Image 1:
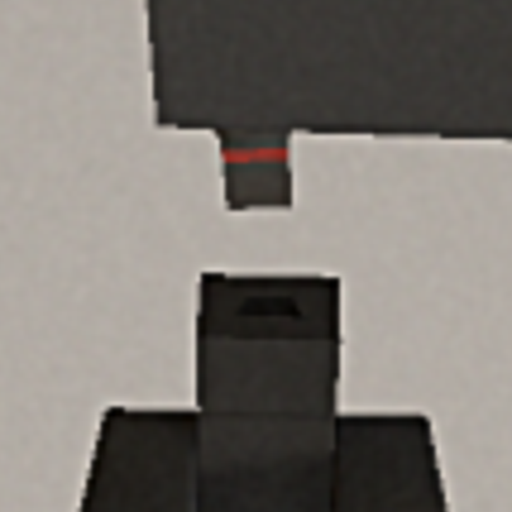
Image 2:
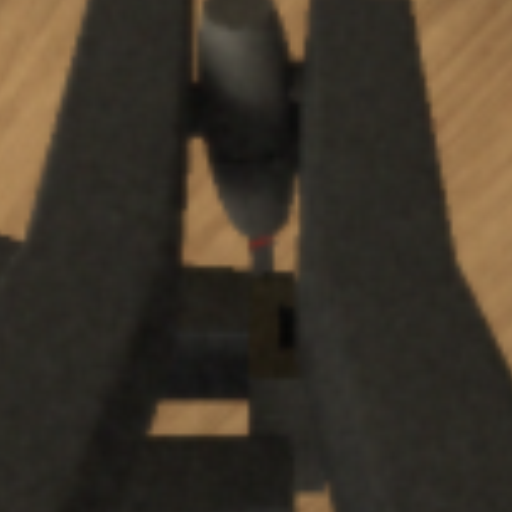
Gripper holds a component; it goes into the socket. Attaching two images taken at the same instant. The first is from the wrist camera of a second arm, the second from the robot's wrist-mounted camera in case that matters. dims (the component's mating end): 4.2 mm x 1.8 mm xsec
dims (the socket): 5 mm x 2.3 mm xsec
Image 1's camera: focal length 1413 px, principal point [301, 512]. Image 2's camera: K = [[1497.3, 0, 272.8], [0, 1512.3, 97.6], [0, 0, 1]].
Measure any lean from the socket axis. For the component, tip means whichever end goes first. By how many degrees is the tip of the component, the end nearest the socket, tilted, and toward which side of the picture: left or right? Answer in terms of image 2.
4° to the right
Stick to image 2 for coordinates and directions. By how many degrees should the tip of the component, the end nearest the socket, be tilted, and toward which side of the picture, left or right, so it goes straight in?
4° to the left
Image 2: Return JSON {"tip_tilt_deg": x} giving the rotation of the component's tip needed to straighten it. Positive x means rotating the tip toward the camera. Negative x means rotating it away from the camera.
{"tip_tilt_deg": -4}
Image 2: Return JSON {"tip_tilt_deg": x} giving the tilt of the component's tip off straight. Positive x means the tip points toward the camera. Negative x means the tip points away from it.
{"tip_tilt_deg": 4}
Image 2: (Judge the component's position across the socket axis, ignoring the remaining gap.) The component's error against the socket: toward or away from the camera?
Away
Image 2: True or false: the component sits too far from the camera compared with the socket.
True
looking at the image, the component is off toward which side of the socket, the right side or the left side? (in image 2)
the left side
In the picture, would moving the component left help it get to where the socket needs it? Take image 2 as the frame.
No
